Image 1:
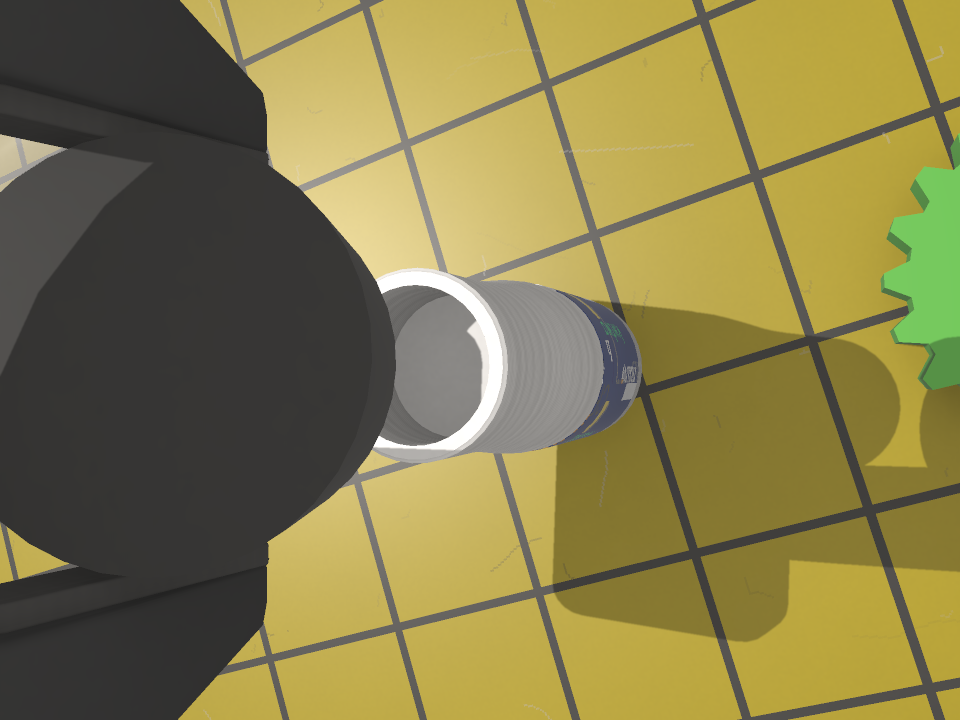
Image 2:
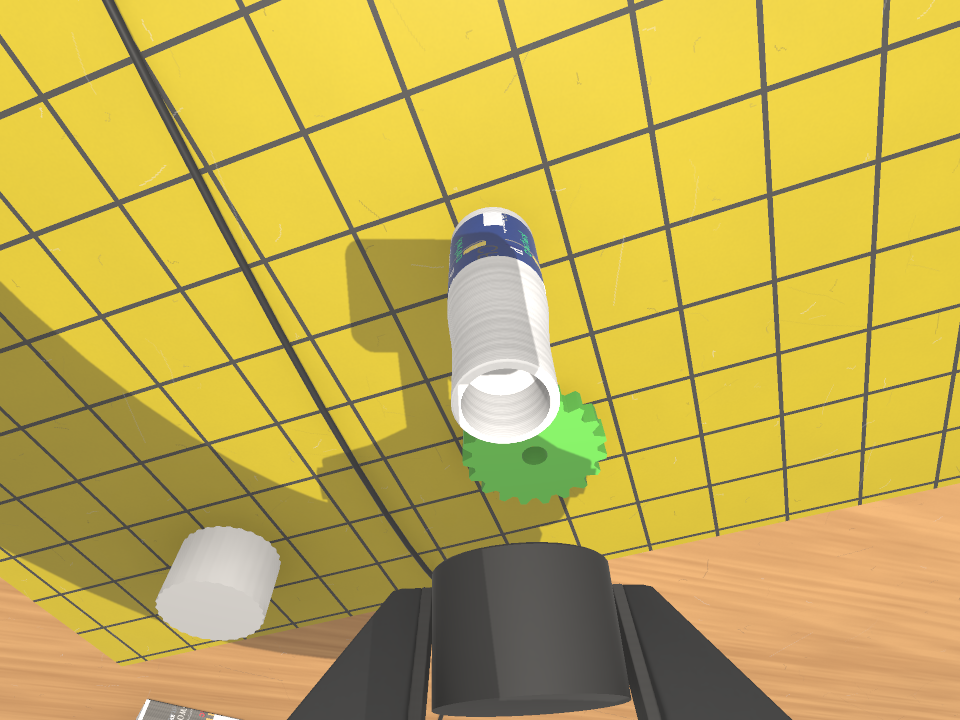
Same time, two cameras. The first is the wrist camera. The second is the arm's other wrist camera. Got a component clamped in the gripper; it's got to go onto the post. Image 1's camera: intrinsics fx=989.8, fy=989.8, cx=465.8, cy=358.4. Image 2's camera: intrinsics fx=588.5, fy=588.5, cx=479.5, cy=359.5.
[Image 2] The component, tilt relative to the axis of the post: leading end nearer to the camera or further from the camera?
nearer

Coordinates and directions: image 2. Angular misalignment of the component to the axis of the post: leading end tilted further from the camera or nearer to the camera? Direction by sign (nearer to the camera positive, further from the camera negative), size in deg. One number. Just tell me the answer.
19

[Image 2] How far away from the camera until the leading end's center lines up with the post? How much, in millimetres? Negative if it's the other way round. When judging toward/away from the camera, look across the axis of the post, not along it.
0

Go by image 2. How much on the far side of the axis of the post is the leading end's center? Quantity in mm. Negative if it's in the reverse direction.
0
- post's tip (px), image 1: [413, 365]
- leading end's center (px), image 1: [225, 362]
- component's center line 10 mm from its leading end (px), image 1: [183, 357]
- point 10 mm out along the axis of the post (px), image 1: [372, 364]
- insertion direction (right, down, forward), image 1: [0.34, 0.01, 0.94]
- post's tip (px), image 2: [505, 404]
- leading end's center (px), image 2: [519, 570]
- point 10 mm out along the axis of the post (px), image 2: [508, 441]
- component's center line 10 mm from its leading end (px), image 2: [526, 649]
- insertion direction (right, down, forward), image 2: [-0.02, -0.58, 0.82]
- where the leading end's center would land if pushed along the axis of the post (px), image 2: [505, 406]
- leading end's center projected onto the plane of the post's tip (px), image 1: [417, 365]

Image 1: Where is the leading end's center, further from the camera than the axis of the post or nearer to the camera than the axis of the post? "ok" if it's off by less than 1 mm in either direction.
ok
